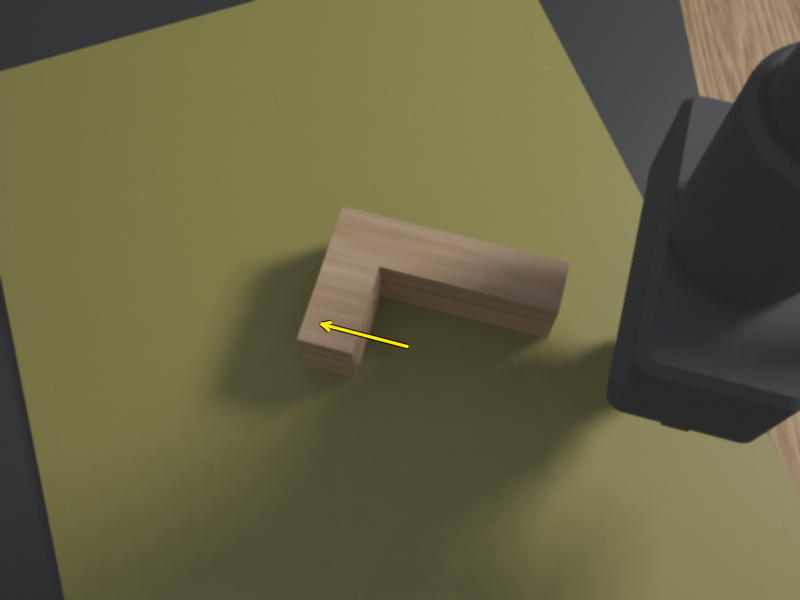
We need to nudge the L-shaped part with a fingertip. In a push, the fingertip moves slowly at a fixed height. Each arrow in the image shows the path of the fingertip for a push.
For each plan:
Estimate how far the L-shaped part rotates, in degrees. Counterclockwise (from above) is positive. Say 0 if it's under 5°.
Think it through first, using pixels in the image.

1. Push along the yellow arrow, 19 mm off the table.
Center of mass: (416, 285)
Path: (407, 346) to (322, 324)
Looking along the push, its line passes 32 mm left of the center of mass.
Pushing on the left turns it clockwise.
Answer: -18
